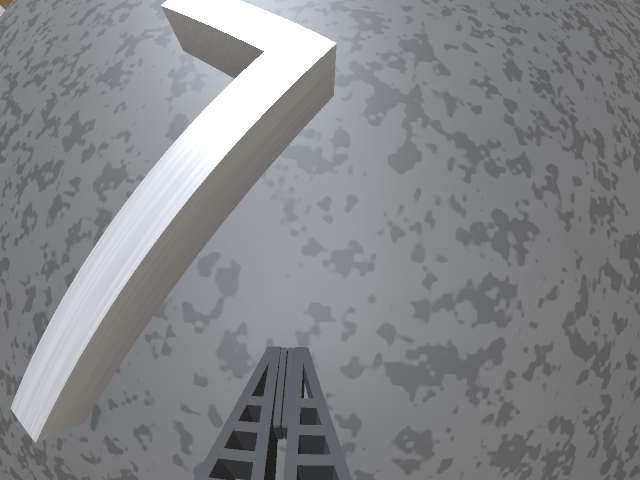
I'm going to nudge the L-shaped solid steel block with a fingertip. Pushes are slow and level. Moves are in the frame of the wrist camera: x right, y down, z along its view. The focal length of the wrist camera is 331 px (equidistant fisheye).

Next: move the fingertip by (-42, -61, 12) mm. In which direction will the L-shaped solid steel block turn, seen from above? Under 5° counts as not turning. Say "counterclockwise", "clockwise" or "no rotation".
no rotation
